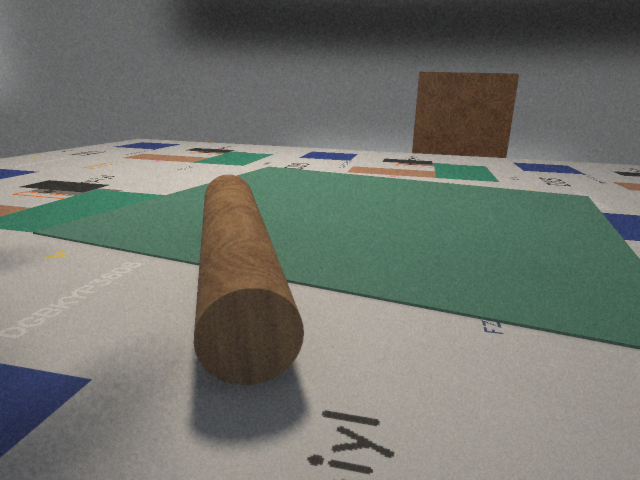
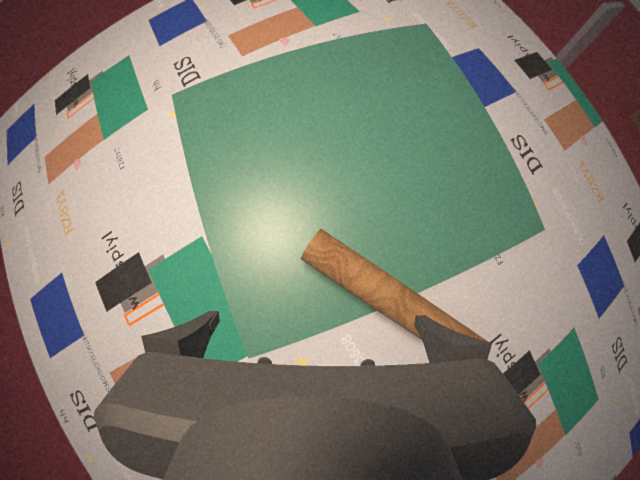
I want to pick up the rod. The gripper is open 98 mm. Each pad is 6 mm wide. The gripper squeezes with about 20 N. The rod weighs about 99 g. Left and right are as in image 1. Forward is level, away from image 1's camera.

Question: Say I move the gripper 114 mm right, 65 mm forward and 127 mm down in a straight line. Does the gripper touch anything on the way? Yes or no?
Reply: No
